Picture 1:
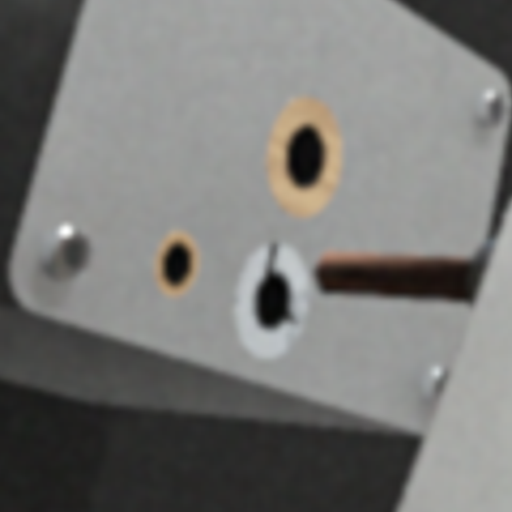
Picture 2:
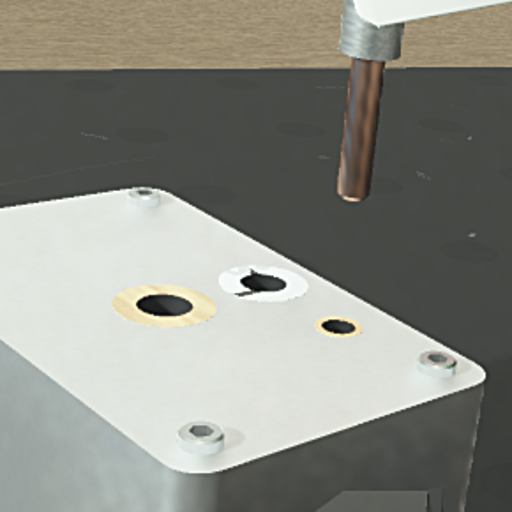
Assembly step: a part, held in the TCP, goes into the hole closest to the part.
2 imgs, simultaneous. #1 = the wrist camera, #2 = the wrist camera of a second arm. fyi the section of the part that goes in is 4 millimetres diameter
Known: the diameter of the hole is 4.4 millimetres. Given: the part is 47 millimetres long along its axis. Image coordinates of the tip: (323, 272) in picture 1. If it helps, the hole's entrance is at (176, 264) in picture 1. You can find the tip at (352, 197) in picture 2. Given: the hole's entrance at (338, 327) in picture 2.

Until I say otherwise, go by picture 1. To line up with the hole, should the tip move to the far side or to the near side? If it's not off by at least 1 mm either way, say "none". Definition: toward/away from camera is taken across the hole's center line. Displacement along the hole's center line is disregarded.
none
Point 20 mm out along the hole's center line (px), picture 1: (346, 273)
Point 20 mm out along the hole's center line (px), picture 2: (356, 177)
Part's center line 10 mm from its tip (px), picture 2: (361, 118)
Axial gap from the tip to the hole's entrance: 17.4 mm
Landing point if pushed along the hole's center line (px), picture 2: (337, 326)
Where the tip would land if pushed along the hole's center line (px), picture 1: (177, 264)
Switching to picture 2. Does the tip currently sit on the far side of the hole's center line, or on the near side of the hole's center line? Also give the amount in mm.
0.0 mm
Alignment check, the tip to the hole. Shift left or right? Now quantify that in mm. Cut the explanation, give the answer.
0.1 mm right
